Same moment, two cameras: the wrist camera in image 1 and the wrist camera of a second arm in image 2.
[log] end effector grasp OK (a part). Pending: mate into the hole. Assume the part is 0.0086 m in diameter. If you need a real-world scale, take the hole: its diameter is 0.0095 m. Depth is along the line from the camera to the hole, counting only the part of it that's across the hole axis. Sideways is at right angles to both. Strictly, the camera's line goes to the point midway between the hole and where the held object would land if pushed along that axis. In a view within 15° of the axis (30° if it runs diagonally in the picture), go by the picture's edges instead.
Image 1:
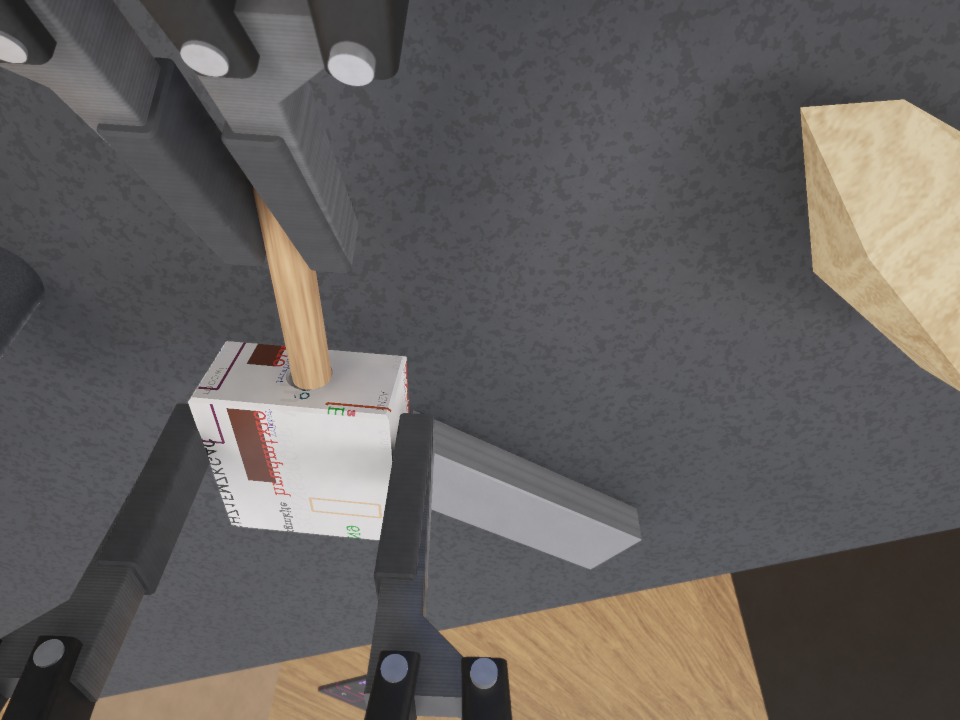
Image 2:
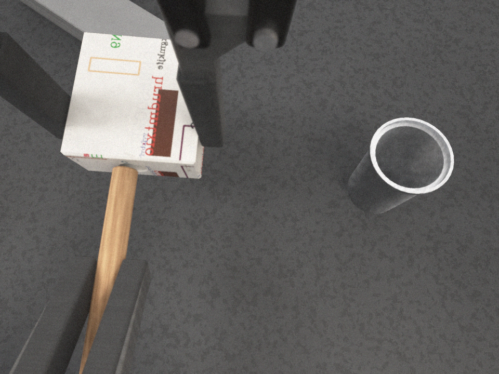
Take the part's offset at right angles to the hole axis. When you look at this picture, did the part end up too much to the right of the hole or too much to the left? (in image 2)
left
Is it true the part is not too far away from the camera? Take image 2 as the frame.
Yes
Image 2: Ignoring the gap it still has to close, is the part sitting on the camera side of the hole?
Yes
